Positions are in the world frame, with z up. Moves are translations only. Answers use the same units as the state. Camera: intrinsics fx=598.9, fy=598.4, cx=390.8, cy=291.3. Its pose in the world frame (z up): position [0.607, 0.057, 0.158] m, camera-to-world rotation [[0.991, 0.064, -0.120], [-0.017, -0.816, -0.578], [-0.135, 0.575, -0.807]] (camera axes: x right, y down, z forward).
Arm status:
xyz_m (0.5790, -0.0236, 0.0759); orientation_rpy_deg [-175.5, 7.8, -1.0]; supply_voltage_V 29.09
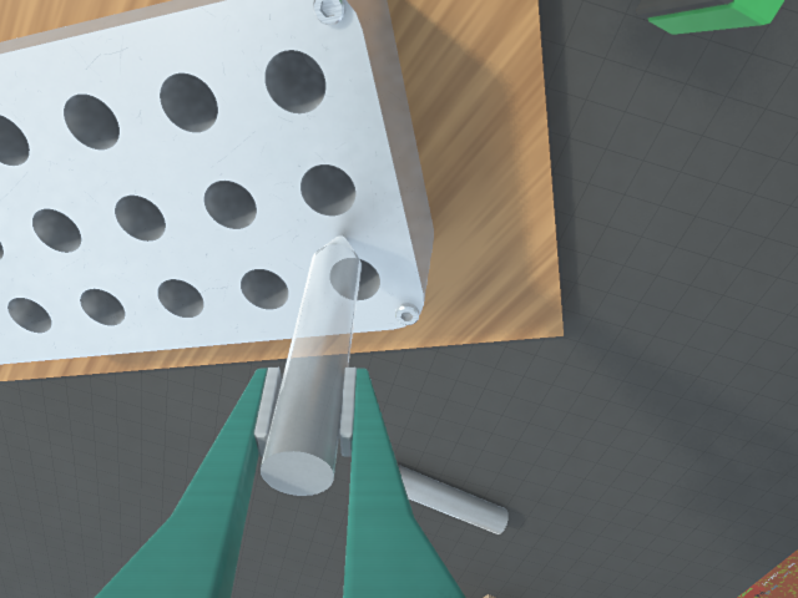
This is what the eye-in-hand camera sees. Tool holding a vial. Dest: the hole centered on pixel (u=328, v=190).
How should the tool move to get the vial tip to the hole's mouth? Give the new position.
(0.5763, -0.0103, 0.0744)
